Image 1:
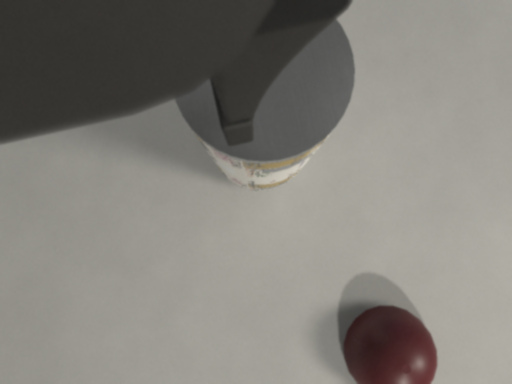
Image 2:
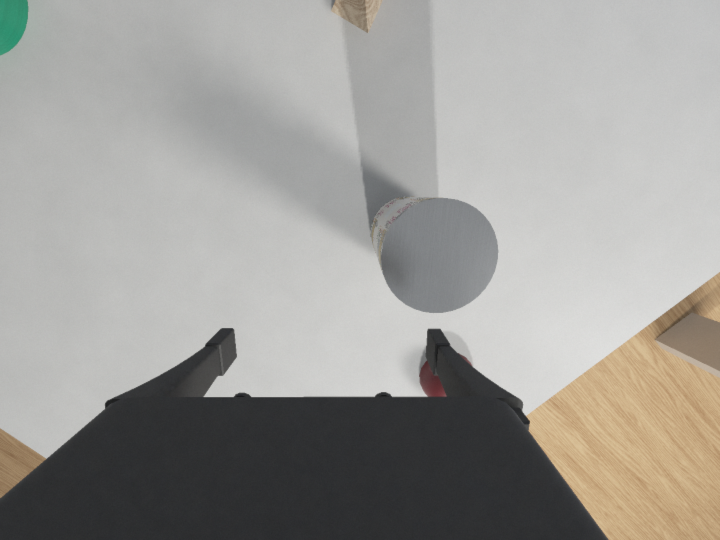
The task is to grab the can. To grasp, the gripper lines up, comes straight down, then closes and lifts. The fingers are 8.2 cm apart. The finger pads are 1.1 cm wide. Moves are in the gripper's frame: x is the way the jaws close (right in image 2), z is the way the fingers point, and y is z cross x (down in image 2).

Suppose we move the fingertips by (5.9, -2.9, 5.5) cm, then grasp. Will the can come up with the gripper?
Yes
